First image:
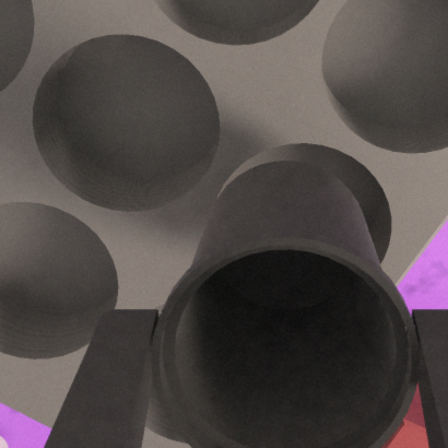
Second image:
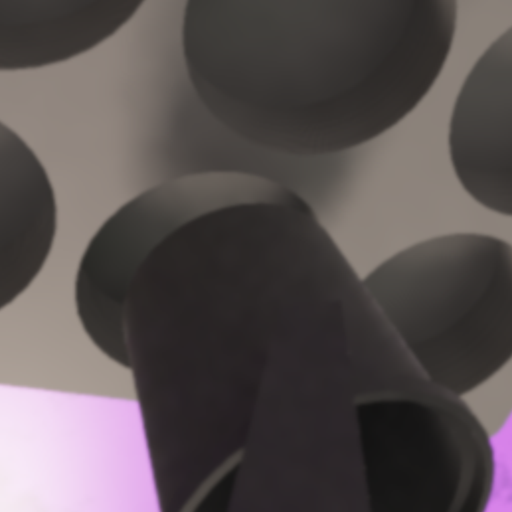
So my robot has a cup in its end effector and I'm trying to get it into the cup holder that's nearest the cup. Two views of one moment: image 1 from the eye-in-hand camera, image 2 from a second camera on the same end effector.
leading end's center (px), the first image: (286, 237)
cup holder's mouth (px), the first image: (301, 227)
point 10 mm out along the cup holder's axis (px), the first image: (303, 256)
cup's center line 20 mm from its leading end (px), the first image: (285, 299)
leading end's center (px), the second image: (237, 300)
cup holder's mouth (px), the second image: (208, 281)
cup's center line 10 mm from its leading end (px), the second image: (260, 353)
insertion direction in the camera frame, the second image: [-0.29, -0.45, 0.85]
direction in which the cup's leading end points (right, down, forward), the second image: [-0.36, -0.42, 0.83]
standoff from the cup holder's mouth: 8.6 mm
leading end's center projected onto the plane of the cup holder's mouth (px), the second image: (225, 259)
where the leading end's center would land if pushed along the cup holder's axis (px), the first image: (286, 213)
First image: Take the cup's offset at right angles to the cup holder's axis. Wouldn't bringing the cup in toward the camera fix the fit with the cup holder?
No
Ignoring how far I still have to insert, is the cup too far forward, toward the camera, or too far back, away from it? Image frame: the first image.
It's too far forward.
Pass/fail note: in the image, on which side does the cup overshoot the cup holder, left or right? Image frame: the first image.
Left
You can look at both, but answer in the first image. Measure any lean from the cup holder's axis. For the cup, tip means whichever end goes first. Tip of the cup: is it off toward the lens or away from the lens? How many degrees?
Away from the lens, 4°
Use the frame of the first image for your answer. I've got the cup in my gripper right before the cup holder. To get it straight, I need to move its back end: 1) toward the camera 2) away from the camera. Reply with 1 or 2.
2
